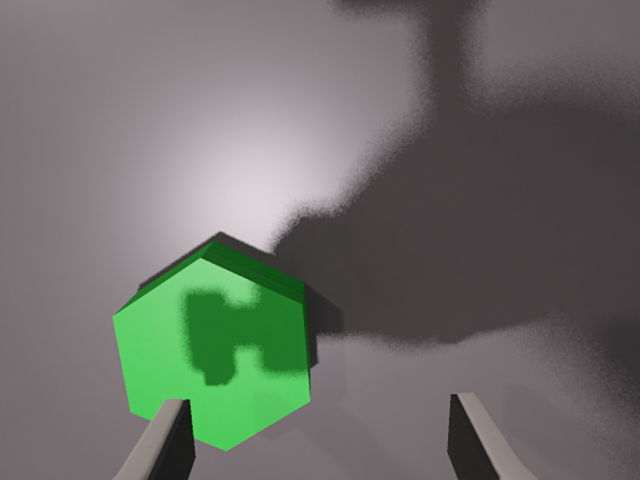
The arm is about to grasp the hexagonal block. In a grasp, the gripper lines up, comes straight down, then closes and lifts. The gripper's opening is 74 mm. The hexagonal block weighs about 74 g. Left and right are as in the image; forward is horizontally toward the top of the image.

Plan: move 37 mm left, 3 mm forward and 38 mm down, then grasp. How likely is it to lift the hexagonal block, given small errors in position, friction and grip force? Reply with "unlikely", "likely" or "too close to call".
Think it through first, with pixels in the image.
Open fingertips: (116, 356) and (319, 352)
Their height above the table: 16 mm
Way in: clear.
The fingers overlap it by 6 mm from their tips.
Width at the pads: 65 mm
Once gripped, the pads press on it head-on.
Weight: about 74 g
Center of mass: (220, 345), 1 mm horizontally from the middle of where it's gripped
The pads can hold that.
Answer: likely

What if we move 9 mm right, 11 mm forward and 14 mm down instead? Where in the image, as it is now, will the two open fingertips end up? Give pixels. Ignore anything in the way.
(232, 367) and (468, 362)
